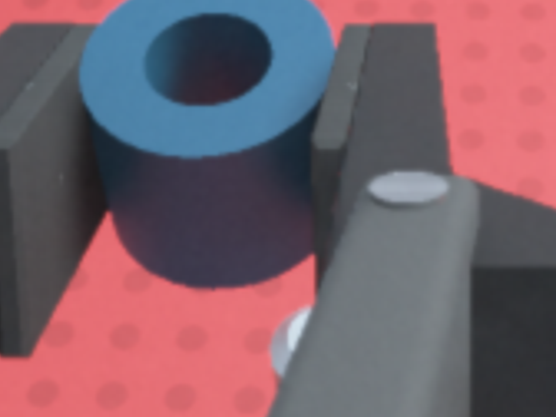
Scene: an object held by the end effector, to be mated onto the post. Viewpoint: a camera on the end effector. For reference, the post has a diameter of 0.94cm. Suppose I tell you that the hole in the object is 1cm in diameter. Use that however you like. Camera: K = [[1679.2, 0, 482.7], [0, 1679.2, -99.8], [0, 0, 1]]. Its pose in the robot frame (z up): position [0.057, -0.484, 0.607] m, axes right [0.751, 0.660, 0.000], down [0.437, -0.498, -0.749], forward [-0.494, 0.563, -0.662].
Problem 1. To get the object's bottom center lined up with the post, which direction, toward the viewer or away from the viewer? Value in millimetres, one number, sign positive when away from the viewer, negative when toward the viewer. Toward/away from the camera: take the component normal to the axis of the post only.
-1.4

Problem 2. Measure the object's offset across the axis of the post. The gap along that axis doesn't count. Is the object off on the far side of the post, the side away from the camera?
Yes

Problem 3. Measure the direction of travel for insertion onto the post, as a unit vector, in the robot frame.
[0.00, 0.00, -1.00]

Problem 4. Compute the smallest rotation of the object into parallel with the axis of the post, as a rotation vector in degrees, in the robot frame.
[0, 0, 0]

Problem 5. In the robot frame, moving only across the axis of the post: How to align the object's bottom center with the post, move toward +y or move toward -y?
+y

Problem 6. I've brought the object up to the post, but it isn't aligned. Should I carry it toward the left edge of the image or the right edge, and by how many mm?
The right edge, 6.1 mm

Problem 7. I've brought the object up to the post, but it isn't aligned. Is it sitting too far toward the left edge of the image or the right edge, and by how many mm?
The left edge, 6.1 mm

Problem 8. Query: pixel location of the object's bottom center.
[229, 194]

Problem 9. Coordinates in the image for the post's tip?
[319, 335]

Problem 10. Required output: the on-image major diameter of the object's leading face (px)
237 px

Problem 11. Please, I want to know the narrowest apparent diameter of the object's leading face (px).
182 px

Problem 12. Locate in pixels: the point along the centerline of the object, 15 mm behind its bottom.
[210, 74]

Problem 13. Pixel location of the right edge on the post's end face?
[350, 329]

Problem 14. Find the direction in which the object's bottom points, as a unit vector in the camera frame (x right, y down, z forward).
[0.00, 0.75, 0.66]

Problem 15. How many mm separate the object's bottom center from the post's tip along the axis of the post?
20.4 mm

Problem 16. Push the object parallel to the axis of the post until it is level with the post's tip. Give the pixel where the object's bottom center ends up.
[251, 333]
